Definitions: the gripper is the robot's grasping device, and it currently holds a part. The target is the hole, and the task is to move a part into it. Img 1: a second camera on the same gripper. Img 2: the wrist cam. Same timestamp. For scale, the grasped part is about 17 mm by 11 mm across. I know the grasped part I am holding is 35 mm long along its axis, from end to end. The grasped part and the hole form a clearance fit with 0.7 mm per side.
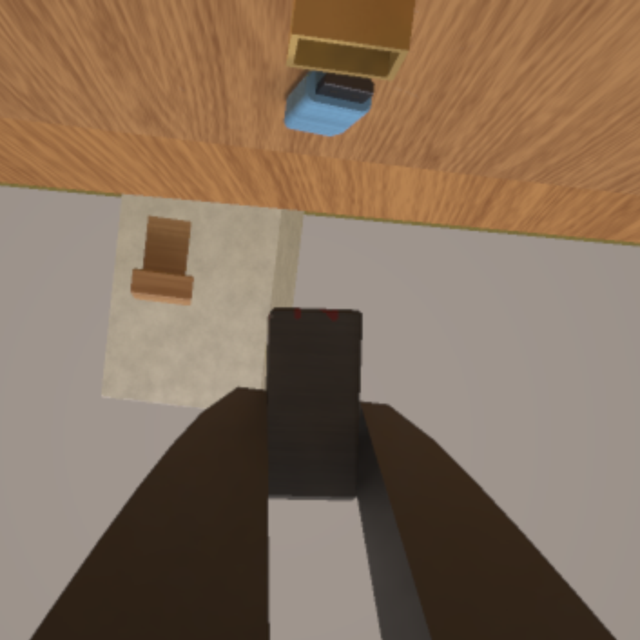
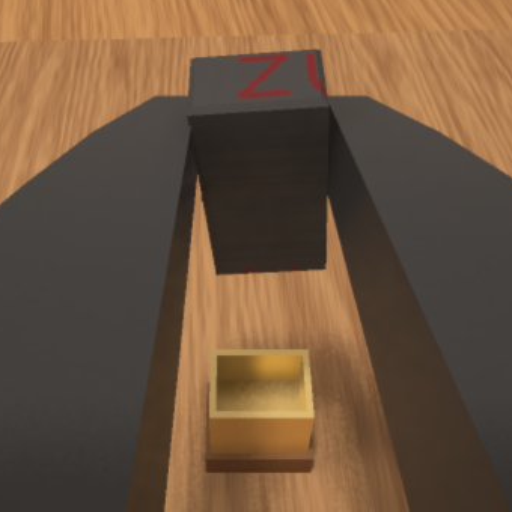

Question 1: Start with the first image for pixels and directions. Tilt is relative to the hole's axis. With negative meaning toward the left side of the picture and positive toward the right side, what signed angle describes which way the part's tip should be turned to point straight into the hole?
+5°
